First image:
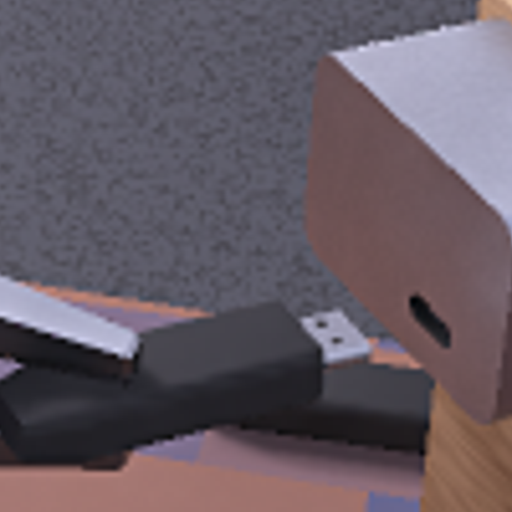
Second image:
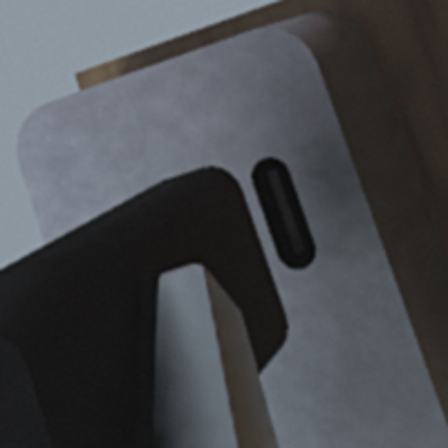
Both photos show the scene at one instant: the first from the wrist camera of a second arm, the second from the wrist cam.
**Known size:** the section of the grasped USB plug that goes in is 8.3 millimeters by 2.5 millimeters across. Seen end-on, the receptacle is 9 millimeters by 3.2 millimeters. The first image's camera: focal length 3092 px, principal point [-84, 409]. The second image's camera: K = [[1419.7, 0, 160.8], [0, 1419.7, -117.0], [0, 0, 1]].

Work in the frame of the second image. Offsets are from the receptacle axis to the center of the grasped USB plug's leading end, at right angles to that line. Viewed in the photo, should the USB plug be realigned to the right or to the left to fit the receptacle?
Right

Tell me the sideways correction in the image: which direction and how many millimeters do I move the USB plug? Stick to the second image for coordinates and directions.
Right, 0.6 mm

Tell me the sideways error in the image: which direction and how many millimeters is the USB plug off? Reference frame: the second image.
Left, 0.6 mm
